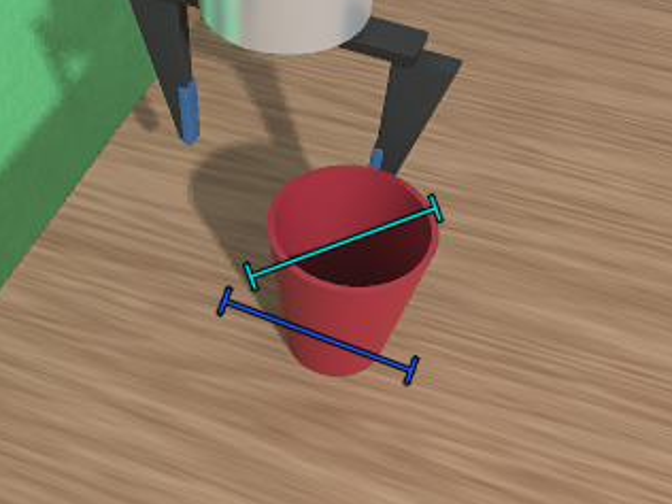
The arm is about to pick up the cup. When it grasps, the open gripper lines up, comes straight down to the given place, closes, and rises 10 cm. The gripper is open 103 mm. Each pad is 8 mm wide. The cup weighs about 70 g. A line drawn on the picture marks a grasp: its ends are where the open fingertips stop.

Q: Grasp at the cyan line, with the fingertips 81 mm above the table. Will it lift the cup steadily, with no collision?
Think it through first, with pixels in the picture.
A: Open fingertips: [250, 276] and [435, 208]
Way in: clear.
The fingers overlap it by 11 mm from their tips.
Width at the pads: 80 mm
Once gripped, the pads press on it head-on.
Weight: about 70 g
Center of mass: [342, 288], 4 mm horizontally from the middle of where it's gripped
The pads can hold that.
Answer: Yes.
